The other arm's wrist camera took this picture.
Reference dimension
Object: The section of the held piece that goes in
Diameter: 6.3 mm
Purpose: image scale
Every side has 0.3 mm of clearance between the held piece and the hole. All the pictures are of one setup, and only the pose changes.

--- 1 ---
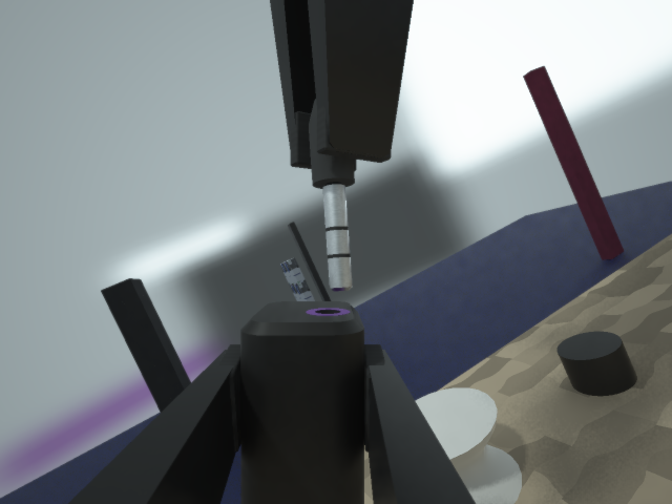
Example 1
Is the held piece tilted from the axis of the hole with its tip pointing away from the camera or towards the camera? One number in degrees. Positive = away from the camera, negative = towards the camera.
-5
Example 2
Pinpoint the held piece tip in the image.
(341, 290)

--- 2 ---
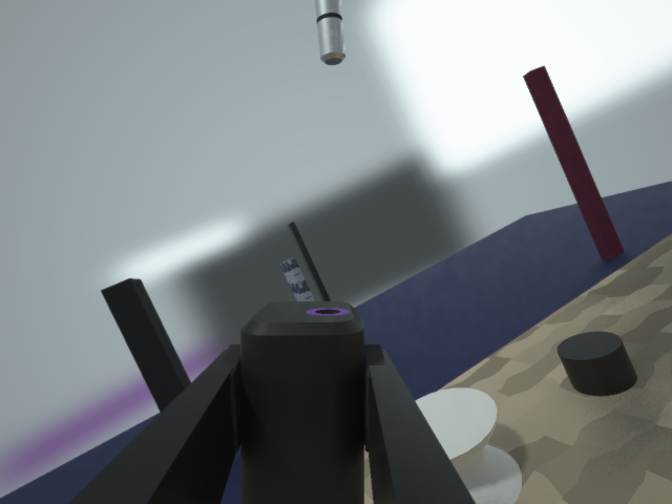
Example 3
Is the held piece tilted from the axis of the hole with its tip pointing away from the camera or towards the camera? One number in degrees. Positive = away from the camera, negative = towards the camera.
5
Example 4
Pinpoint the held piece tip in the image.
(333, 61)

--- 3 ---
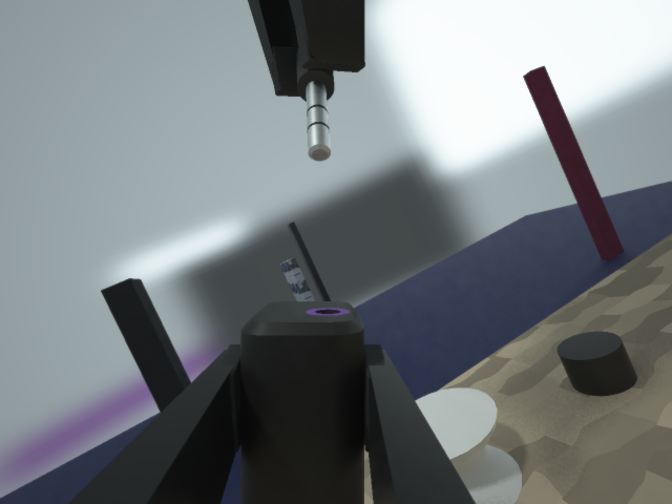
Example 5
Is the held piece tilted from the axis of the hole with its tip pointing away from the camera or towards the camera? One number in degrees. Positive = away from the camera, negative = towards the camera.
-32
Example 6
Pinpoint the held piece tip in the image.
(319, 155)

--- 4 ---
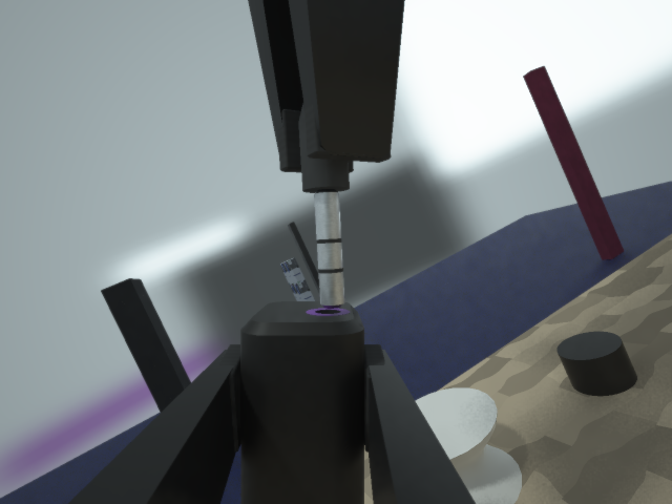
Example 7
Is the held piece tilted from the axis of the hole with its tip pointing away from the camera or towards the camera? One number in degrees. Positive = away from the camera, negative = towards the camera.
2
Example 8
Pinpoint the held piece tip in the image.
(332, 306)

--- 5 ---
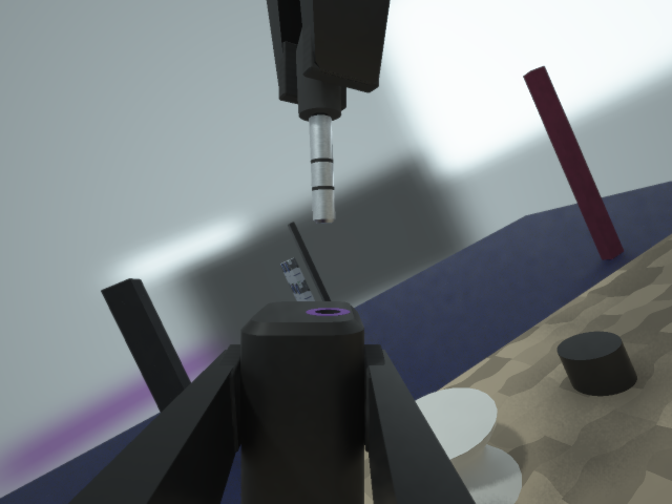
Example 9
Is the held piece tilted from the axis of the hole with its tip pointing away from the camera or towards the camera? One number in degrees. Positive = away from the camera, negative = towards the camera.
1
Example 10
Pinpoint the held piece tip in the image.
(324, 223)

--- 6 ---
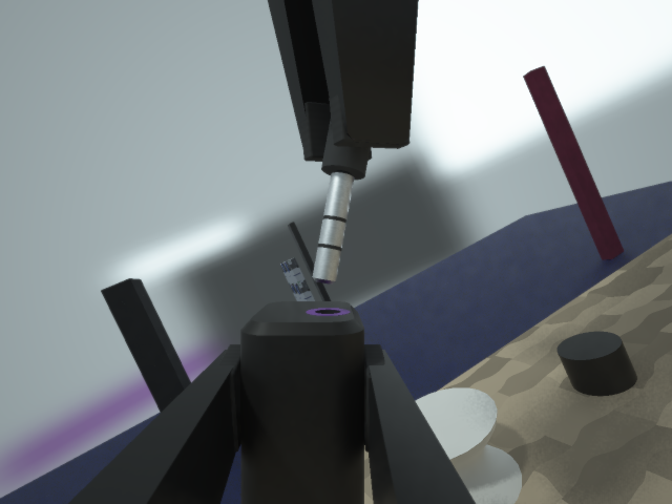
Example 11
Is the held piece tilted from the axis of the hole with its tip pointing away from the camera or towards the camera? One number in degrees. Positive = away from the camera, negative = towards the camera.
-4
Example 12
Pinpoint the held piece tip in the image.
(323, 282)

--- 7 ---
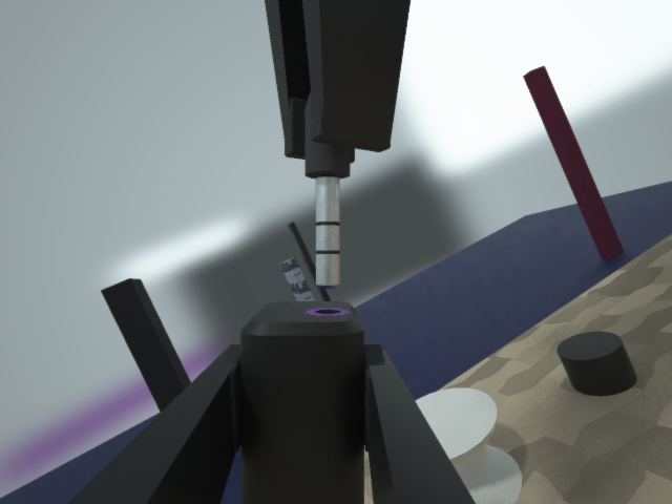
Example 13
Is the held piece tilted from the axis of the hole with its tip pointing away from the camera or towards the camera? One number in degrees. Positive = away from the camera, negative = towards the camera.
0
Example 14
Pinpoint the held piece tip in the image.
(327, 287)

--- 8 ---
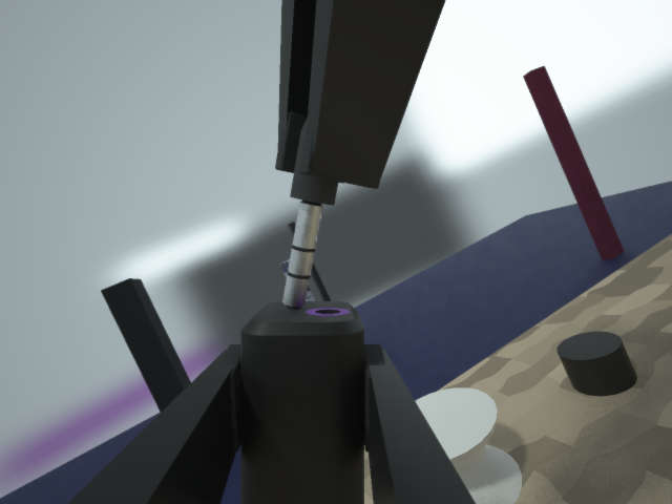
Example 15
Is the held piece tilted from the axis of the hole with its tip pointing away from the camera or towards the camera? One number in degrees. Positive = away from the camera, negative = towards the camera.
10
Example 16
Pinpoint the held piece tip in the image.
(293, 306)
